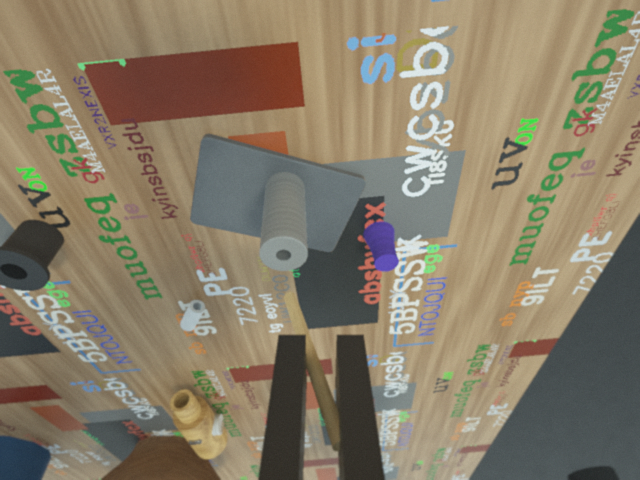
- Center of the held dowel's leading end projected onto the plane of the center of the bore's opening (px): [289, 293]
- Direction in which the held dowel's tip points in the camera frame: [-0.28, -0.48, 0.84]
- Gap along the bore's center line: 1 mm
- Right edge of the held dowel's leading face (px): [295, 295]
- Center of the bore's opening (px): [283, 255]
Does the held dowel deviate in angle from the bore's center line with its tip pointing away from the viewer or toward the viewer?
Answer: Away
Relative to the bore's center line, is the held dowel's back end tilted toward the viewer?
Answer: Yes
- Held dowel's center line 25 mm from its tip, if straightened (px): [289, 355]
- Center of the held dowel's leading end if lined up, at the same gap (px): [283, 258]
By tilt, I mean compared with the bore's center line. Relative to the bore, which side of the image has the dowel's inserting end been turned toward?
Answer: Left
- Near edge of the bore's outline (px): [283, 249]
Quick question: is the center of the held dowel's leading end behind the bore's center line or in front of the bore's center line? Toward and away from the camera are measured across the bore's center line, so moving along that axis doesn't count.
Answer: Behind
